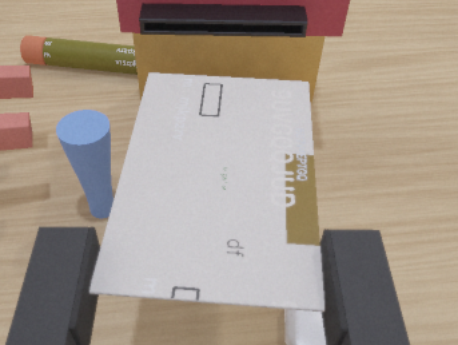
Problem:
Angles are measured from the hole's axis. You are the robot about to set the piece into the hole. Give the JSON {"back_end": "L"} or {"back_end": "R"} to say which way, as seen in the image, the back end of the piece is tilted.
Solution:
{"back_end": "L"}
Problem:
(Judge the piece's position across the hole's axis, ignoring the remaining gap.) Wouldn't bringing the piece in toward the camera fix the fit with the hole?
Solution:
Yes
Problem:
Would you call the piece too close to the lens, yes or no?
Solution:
No
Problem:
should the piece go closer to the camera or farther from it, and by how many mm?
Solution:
closer to the camera, 6.6 mm
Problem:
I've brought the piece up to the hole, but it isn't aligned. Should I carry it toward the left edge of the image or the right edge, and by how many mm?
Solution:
The left edge, 1.7 mm
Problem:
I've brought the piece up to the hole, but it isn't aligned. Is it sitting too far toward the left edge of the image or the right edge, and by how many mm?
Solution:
The right edge, 1.7 mm
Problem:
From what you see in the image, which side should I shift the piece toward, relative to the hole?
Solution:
The left
